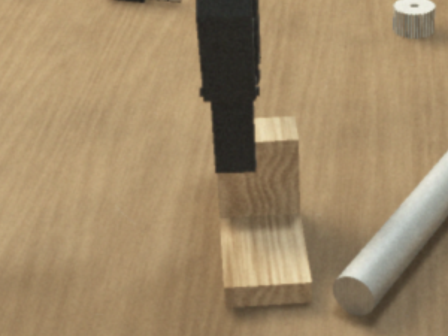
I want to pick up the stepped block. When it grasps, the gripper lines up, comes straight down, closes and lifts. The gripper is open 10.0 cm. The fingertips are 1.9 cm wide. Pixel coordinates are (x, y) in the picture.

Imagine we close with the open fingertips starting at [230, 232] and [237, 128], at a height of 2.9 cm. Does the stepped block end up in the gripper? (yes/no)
yes
